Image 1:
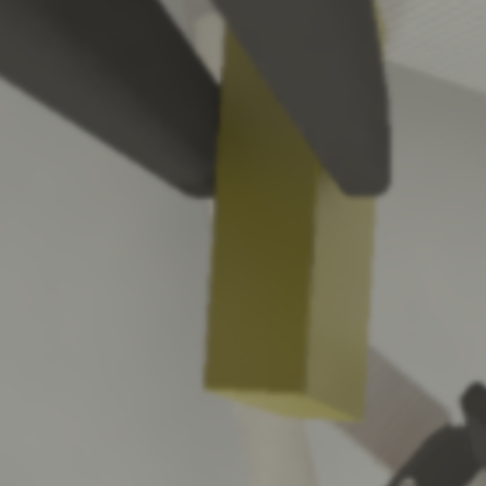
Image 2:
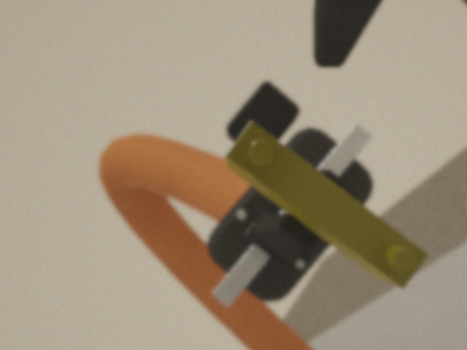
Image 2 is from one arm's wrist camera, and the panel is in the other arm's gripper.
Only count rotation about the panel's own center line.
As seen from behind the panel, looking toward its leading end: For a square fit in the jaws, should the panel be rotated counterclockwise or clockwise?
counterclockwise
